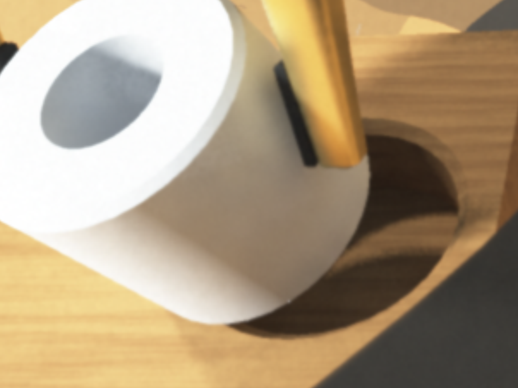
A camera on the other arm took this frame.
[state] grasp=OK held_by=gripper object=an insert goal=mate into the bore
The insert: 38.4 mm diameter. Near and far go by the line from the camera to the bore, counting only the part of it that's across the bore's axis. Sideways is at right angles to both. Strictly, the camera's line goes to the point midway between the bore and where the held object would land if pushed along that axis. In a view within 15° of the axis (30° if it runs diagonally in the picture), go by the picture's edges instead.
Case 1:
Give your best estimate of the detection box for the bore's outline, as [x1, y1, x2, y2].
[199, 126, 455, 326]
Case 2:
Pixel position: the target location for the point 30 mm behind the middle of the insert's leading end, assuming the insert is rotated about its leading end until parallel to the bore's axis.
[159, 60]
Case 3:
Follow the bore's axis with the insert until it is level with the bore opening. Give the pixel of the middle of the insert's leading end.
[267, 225]
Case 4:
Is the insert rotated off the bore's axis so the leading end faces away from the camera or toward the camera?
Away
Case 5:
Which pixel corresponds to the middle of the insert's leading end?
[254, 206]
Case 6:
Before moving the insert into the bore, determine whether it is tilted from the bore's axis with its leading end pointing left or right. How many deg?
Right, 13.6°
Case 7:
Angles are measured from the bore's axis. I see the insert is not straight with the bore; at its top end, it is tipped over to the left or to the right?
It is tipped to the left.
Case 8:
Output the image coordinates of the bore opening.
[329, 218]
